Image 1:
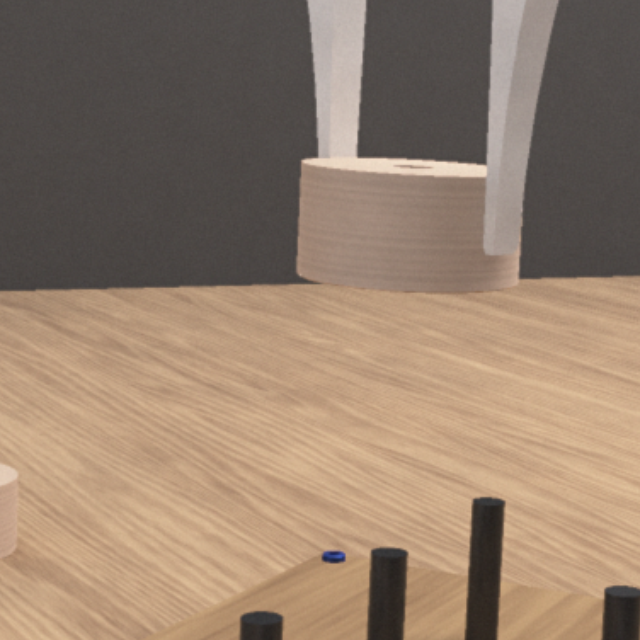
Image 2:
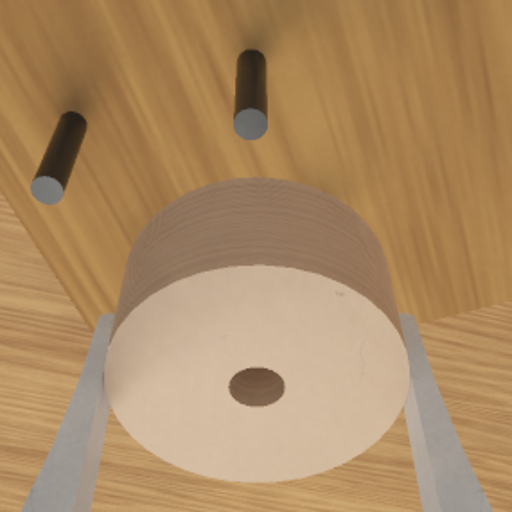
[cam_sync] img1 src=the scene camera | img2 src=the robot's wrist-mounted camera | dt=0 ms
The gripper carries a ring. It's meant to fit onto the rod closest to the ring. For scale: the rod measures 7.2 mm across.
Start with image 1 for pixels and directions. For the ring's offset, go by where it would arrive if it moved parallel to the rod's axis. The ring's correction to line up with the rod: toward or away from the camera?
Toward
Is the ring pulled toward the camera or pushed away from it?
pushed
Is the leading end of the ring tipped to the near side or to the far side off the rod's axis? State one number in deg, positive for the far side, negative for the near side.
0
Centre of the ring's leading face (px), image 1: (408, 278)
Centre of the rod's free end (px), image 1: (389, 552)
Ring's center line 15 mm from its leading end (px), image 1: (412, 199)
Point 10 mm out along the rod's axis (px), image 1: (392, 501)
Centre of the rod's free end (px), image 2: (250, 124)
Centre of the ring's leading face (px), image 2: (256, 292)
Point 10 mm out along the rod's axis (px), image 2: (250, 147)
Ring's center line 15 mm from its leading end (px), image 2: (256, 356)
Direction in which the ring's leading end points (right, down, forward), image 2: [0.00, -0.65, 0.76]
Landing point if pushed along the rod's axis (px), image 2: (256, 136)
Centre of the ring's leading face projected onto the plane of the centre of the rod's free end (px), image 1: (394, 548)
